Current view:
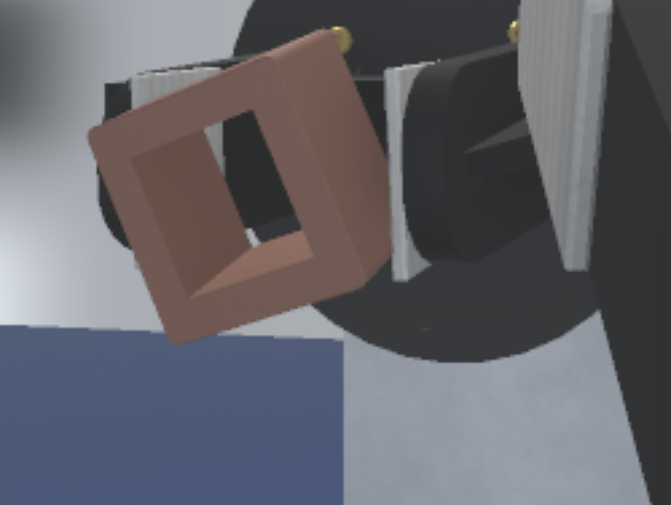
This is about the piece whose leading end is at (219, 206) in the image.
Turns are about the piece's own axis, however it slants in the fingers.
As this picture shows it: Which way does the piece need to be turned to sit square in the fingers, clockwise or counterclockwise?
clockwise
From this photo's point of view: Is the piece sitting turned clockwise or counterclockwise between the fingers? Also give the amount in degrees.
counterclockwise, 18.5°
